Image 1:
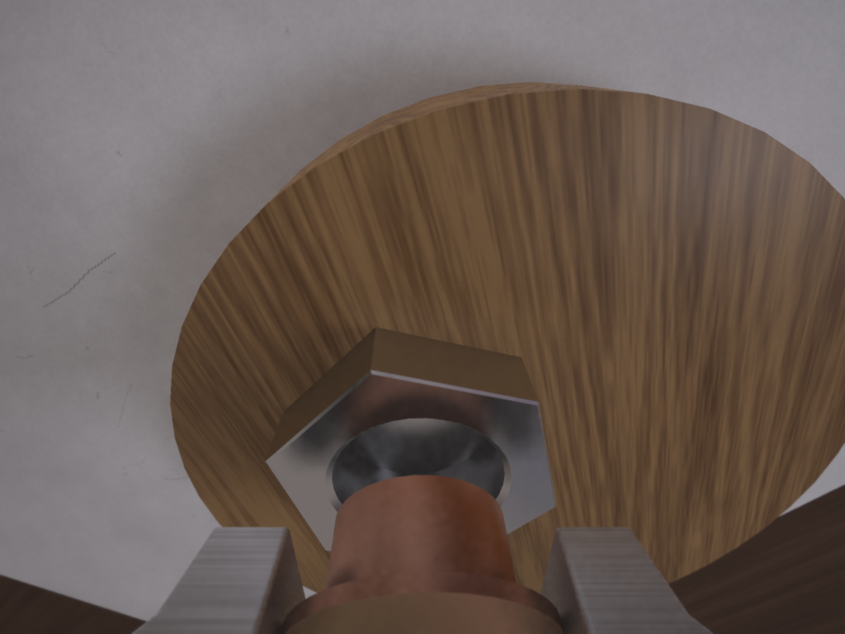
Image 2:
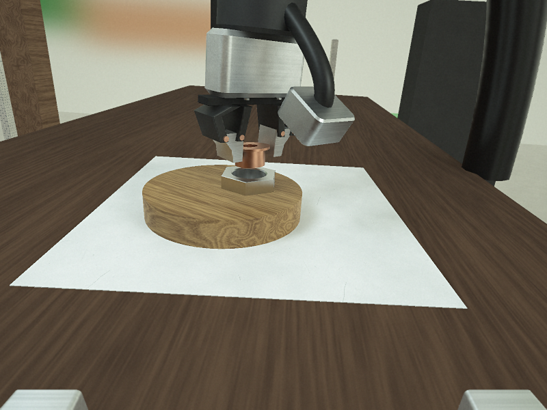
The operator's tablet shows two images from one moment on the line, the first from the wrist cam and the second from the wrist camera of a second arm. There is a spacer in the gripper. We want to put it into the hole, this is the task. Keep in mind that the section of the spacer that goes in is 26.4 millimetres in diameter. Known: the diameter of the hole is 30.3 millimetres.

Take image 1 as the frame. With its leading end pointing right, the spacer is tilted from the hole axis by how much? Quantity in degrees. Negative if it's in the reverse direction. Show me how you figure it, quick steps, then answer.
Leading end at [419, 525]
10 mm back along its center line: [421, 595]
If it were straight, that would be at [421, 593]
The difference has a component of 0.3 px left
At about 7.24 px/mm, that's 0.3 / 7.24 = 0.0 mm
Its tail end leans asin(0.0 / 10) = 0° that way
=> 0

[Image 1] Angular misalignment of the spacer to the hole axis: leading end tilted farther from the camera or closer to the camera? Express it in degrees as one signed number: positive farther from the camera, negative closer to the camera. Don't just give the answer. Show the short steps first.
If it were straight, the spacer would be seen about 57° from end-on
It's seen about 61° from end-on
Its tail end leans 61 - 57 = 4° farther from the camera, so its leading end points closer to the camera
=> -4
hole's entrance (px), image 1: [418, 486]
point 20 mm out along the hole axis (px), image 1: [422, 614]
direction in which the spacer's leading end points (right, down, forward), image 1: [-0.03, -0.58, 0.82]
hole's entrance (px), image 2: [249, 172]
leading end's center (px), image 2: [249, 164]
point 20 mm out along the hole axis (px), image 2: [249, 150]
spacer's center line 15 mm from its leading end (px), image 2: [249, 147]
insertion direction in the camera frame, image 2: [-0.05, 0.92, 0.38]
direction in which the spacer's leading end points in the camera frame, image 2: [-0.01, 0.94, 0.33]
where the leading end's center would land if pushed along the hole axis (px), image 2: [249, 173]
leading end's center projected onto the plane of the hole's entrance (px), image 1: [418, 484]

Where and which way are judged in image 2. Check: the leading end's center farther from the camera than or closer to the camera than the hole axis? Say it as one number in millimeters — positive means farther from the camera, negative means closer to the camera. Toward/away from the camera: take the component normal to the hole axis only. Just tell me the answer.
-0.5
